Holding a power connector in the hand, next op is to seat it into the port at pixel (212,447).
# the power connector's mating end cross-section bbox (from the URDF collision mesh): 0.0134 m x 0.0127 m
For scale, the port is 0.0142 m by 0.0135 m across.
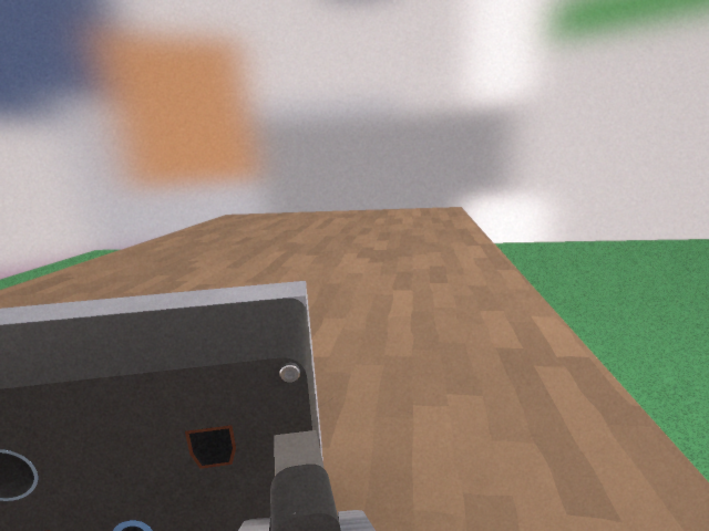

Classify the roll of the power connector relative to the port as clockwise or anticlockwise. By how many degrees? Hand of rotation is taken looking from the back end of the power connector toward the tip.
5° clockwise
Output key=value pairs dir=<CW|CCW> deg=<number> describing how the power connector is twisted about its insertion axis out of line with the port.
dir=CW deg=5
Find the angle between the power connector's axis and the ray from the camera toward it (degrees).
34
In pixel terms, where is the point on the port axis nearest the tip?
(199,488)
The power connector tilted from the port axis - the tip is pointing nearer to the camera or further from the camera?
Further
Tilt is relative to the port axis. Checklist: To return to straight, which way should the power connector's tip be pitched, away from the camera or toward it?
The tip should be pitched 10° toward the camera.
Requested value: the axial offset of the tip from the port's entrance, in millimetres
16.9
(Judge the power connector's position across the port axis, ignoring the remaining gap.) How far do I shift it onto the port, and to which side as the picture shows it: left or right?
26.7 mm to the left
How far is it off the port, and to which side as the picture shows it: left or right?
26.7 mm to the right
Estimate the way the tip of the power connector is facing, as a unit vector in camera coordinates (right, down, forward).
[-0.23, -0.13, 0.97]
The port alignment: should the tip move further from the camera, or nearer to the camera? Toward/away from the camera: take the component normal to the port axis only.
Further
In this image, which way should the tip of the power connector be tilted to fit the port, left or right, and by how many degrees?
Right, 4 degrees
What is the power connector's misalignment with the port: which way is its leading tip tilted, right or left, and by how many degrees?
Left, 4 degrees
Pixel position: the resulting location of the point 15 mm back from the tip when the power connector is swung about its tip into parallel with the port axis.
(293,494)
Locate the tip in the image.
(295,452)
